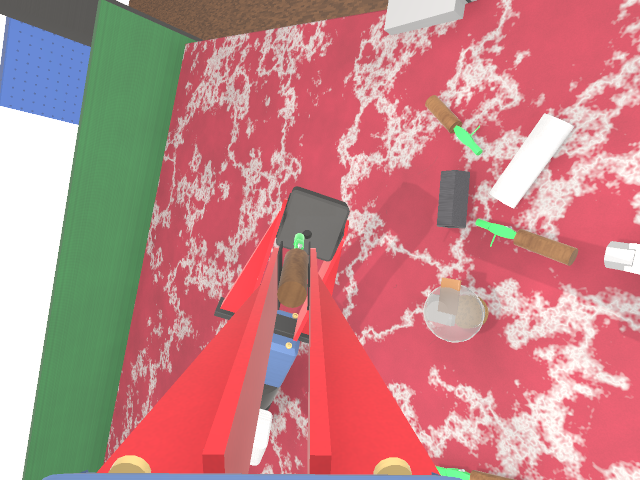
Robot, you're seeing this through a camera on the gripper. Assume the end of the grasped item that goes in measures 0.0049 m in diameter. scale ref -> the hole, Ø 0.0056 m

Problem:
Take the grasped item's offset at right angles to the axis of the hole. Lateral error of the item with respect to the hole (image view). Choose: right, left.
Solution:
Left
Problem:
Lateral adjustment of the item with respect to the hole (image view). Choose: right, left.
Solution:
Right
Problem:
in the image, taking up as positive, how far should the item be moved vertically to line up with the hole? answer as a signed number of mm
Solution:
-6.5 mm
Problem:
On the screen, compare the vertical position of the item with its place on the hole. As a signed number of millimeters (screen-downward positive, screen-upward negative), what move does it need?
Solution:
+6.5 mm
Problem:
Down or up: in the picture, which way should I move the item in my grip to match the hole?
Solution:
down
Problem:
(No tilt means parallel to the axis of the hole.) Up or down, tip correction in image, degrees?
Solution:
Down 4°
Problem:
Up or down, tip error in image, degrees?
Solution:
Up 4°
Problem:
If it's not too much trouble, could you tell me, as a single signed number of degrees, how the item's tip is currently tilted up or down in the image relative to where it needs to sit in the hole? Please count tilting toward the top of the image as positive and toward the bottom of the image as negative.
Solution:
+4°
